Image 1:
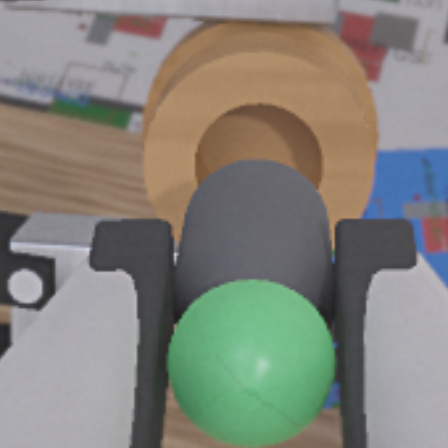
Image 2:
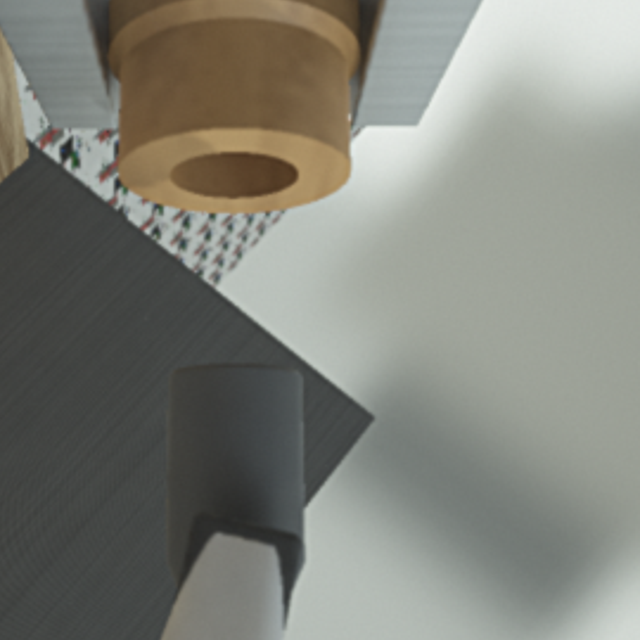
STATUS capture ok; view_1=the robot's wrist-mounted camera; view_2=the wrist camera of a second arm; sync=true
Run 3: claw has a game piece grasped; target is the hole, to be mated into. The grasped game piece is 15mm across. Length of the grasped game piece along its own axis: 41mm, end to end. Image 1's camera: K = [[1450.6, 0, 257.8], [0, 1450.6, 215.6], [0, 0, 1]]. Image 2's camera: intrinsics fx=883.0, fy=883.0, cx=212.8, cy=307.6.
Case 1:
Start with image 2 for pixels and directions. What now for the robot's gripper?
It's lined up and straight, so push it straight in.
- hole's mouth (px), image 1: (258, 166)
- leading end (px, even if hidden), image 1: (256, 227)
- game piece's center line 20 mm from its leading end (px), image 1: (254, 297)
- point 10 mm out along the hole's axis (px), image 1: (257, 190)
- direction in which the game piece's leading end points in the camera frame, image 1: [0.01, -0.30, 0.95]
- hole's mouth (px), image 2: (234, 176)
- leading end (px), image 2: (234, 373)
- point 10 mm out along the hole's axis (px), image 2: (234, 258)
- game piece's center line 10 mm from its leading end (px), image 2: (235, 463)
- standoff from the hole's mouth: 23.3 mm
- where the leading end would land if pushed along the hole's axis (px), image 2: (234, 176)
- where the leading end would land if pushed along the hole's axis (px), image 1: (258, 166)
